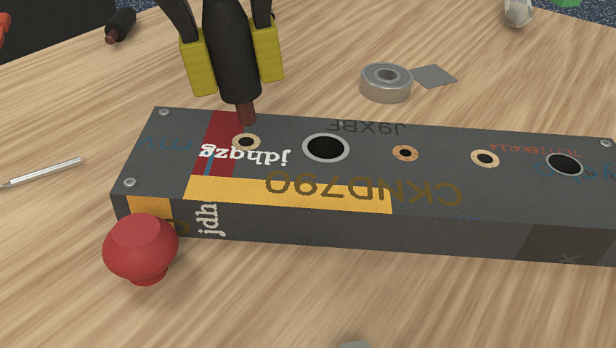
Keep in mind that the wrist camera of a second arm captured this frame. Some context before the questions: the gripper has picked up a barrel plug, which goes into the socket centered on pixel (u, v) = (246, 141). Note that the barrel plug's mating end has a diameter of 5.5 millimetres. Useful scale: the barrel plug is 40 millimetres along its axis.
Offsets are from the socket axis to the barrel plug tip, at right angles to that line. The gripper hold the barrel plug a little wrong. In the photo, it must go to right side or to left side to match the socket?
Left side
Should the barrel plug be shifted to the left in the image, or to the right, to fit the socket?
It should be shifted to the left.
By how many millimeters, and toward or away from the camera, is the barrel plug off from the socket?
28.2 mm toward the camera.
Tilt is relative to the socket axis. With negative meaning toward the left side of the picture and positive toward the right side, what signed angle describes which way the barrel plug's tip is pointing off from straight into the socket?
+9°
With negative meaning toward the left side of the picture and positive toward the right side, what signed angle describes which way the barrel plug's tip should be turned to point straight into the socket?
-9°
